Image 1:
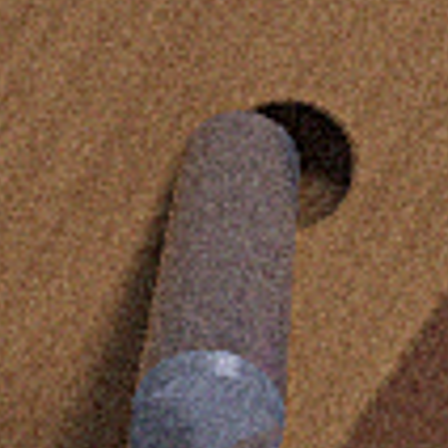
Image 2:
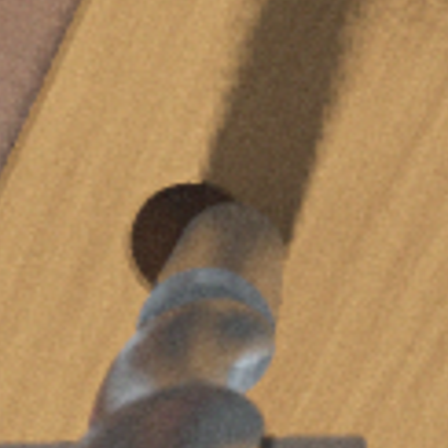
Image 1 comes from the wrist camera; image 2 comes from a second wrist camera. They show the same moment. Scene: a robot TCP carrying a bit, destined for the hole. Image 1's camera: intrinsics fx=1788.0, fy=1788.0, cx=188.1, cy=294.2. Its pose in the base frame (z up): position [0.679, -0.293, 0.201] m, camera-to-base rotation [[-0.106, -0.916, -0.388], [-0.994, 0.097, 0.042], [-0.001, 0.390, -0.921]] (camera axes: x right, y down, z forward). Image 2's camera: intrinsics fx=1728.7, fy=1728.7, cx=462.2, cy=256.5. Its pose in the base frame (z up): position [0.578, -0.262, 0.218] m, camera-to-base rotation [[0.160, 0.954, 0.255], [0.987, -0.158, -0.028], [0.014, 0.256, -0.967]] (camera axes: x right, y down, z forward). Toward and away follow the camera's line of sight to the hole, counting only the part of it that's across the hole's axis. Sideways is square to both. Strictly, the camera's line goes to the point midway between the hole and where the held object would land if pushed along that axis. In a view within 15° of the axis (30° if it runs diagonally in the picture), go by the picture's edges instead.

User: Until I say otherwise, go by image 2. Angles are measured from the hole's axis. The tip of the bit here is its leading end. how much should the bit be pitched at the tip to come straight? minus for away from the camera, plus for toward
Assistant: +7°
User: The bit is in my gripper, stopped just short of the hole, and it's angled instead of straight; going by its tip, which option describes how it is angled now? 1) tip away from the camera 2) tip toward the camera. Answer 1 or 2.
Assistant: 1
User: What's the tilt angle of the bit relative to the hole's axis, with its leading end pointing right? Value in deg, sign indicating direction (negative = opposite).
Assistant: -1
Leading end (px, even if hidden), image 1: [240, 160]
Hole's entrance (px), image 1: [285, 170]
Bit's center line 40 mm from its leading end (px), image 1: [213, 372]
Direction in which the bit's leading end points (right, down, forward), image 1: [0.08, -0.48, 0.87]
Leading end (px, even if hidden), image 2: [232, 254]
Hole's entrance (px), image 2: [191, 243]
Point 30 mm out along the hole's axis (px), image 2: [146, 323]
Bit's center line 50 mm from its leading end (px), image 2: [203, 344]
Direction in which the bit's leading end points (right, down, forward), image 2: [-0.08, -0.15, 0.99]
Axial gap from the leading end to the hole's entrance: 0.8 mm
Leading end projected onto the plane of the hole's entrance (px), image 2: [232, 252]
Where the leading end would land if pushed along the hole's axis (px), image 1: [240, 158]
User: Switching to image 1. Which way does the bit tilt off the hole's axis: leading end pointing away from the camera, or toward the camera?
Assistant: Toward
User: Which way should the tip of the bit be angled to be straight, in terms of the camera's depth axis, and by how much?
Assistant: Away from the camera, 5°
